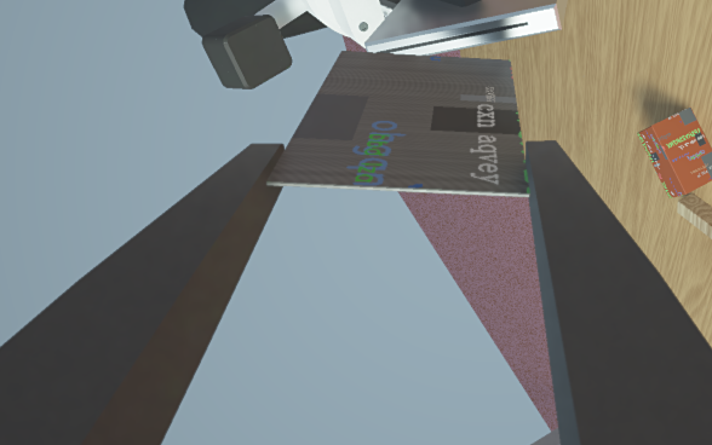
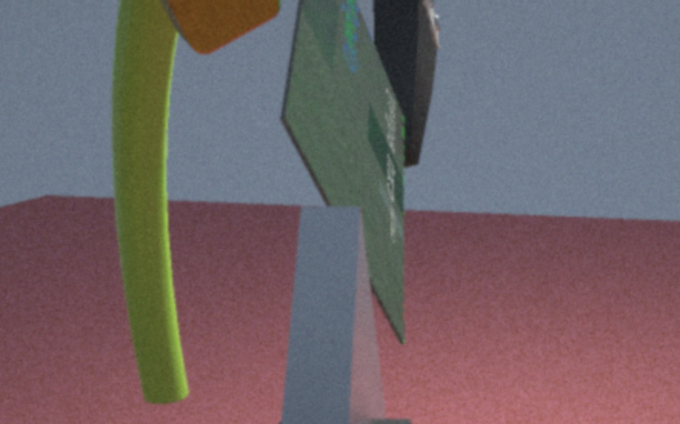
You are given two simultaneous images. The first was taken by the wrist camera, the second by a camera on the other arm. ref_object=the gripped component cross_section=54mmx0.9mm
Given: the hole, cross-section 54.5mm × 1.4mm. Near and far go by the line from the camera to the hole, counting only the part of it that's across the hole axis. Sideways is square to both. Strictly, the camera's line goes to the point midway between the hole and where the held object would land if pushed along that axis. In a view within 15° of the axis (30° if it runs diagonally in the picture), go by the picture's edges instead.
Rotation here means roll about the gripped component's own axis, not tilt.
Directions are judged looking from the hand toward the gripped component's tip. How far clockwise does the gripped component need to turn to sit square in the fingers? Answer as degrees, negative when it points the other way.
-4
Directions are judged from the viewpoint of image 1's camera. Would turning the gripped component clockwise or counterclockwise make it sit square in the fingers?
Counterclockwise
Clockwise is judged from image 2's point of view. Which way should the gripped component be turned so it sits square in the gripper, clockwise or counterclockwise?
Clockwise
